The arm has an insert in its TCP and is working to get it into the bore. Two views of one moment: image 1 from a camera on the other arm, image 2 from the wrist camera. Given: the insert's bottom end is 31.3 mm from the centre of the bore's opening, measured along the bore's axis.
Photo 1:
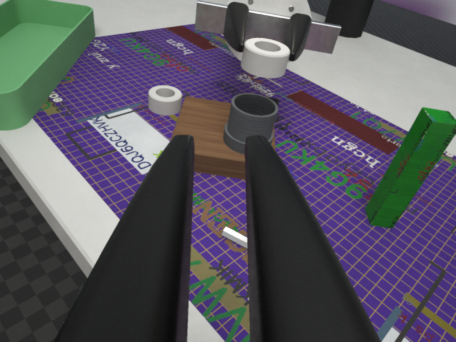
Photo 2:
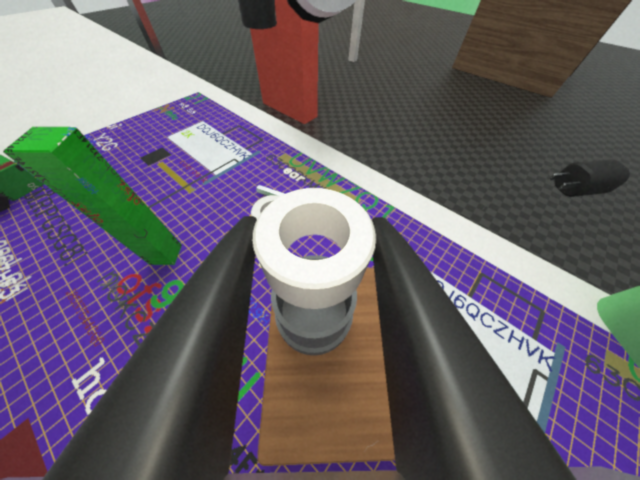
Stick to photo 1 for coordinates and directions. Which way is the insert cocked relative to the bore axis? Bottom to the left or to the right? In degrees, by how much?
0°
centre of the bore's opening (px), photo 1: [254, 104]
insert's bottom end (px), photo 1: [262, 68]
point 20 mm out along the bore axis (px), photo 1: [259, 81]
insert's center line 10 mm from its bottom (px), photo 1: [265, 55]
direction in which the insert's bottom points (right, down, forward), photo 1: [-0.14, 0.76, 0.63]
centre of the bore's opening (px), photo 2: [314, 292]
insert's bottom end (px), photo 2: [314, 258]
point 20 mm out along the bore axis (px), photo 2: [314, 273]
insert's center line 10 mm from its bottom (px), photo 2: [314, 242]
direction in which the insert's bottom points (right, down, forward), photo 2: [-0.02, 0.56, 0.83]
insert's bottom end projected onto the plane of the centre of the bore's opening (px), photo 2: [314, 292]
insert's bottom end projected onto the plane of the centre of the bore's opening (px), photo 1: [254, 104]
